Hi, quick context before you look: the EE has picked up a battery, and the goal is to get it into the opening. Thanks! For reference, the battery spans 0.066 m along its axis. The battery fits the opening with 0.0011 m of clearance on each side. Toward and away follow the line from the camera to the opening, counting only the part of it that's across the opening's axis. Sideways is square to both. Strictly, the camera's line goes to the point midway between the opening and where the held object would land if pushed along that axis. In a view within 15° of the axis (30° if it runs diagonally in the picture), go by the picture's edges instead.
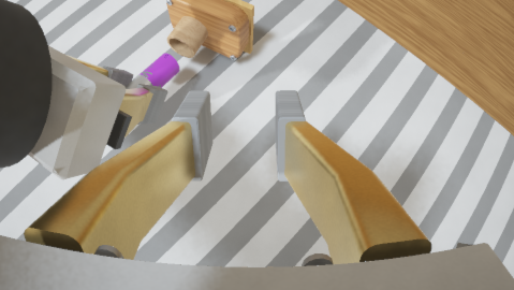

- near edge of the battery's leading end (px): [174, 58]
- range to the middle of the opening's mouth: 28.2 cm
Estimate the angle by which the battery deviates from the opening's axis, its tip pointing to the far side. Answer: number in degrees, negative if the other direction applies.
8
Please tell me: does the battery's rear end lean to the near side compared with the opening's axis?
yes
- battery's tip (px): [171, 62]
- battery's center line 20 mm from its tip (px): [153, 78]
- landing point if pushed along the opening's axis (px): [181, 48]
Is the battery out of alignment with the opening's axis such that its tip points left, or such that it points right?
right
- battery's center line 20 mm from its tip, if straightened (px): [156, 83]
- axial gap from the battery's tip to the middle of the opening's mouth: 14.2 mm
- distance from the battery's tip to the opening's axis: 1.2 mm
